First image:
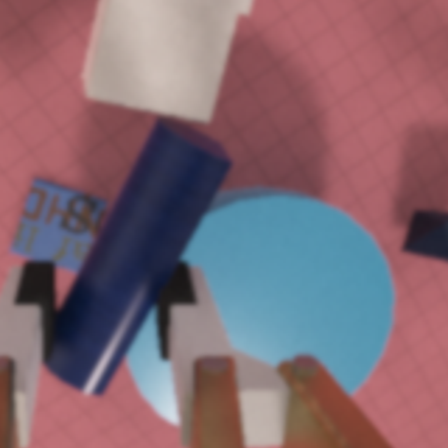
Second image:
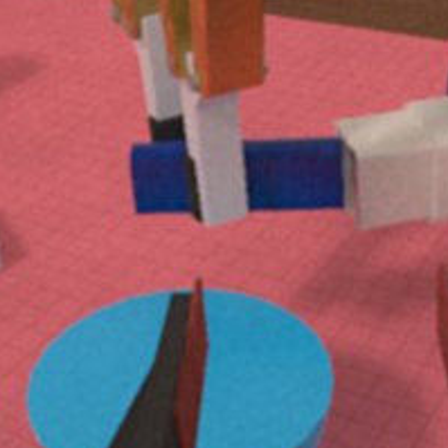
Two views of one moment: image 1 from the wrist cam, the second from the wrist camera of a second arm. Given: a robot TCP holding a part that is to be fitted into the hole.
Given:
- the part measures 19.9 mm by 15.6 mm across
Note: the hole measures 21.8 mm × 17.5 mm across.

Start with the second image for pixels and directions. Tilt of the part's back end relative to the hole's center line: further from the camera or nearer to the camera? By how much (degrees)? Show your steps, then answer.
If it were straight, the part would be seen about 77° from end-on
It's seen about 88° from end-on
Its back end leans 88 - 77 = 11° further from the camera, so its tip points nearer to the camera
Final answer: Further, 11°
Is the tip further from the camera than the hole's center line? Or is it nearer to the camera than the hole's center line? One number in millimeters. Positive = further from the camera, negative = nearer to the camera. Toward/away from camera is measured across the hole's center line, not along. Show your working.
The second image: tip at (342, 172), hole at (345, 175)
The first image: tip at (201, 140), hole at (142, 98)
Let g be the gap along the axis, d the offset away from the second image's camera, and s the offset downward in the second image
s ≈ -0.9 mm
In the second image it looks 0.6 mm out along the axis: 0.97 g + 0.23 d = 0.6
In the first image it looks 13.3 mm across the axis (right is positive): -0.92 d + 0.38 s = 13.3
Solving: g = 4.1 mm, d = -14.8 mm
Final answer: -14.8
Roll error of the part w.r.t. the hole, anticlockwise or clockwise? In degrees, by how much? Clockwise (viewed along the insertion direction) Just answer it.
Anticlockwise, 4°
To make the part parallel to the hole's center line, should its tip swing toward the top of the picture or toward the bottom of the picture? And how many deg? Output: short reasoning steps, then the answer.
Tip at (342, 172)
50 mm back along its center line: (158, 178)
If it were straight, that would be at (157, 201)
The difference has a component of 23.2 px toward the top of the picture
At about 3.73 px/mm, that's 23.2 / 3.73 = 6.2 mm
Its back end leans asin(6.2 / 50) = 7° that way, so its tip points toward the bottom of the picture
Final answer: Up, 7°
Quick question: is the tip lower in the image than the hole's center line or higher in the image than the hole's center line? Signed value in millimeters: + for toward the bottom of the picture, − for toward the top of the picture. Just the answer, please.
-0.9
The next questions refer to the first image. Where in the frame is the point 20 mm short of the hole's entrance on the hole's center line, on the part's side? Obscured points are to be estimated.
(120, 189)
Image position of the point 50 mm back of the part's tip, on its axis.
(92, 344)
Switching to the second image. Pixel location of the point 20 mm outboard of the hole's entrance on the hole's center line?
(277, 186)
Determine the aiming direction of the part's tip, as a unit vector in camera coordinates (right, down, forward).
[1.00, -0.04, -0.04]
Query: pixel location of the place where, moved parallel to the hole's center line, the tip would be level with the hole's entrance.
(357, 170)
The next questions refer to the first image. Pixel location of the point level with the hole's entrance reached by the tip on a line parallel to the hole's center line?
(207, 120)
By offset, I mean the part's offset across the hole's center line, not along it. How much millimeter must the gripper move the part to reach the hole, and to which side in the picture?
13.6 mm to the left
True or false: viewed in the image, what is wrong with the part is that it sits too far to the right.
True
